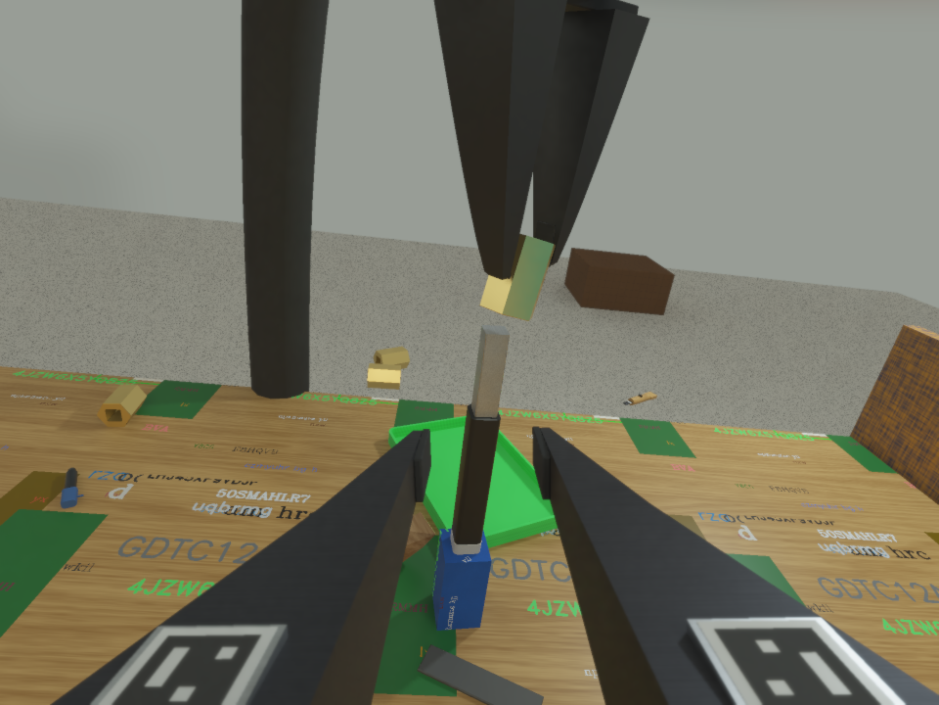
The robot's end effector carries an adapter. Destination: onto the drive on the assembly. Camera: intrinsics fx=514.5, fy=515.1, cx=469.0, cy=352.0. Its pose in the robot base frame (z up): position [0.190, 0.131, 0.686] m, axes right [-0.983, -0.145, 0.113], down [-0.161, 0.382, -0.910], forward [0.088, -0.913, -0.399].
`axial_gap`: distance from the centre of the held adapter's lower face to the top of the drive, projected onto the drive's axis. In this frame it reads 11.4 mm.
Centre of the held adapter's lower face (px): (506, 312)
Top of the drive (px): (495, 329)
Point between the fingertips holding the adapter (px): (522, 269)
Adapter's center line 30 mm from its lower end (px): (524, 254)
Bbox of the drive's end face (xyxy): [481, 324, 510, 335]
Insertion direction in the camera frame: [-0.11, 0.91, 0.40]
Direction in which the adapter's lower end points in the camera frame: [-0.28, 0.94, 0.21]
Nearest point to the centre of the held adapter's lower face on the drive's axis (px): (498, 309)
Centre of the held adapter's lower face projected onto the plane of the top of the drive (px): (503, 333)
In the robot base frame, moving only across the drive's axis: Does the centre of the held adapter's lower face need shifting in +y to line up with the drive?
No
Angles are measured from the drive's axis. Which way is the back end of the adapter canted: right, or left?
It's canted right.
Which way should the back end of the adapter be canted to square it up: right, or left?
It should be canted left.
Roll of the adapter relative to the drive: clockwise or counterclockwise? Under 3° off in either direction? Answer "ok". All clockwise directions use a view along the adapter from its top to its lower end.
Counterclockwise
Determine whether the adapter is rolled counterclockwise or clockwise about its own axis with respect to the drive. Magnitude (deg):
Counterclockwise, 36°
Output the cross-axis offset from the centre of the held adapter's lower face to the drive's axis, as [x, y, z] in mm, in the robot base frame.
[4.2, -3.1, 0.0]
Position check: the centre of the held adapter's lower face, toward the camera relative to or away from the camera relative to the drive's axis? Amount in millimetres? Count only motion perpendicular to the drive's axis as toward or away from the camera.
Toward, 3.2 mm
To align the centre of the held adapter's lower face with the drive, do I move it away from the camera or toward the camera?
Away
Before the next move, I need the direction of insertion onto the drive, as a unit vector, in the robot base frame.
[0.00, 0.00, -1.00]
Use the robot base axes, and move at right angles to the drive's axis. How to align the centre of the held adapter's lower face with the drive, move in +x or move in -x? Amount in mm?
+x, 4.2 mm
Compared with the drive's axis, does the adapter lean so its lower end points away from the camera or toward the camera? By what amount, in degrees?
Toward, 12°
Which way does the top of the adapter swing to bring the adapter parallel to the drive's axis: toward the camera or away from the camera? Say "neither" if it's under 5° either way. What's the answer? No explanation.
Toward
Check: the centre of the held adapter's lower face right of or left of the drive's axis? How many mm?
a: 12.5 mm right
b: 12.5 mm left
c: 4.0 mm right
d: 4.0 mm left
c
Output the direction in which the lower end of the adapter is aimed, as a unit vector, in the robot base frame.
[0.15, 0.21, -0.97]
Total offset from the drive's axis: 5.2 mm
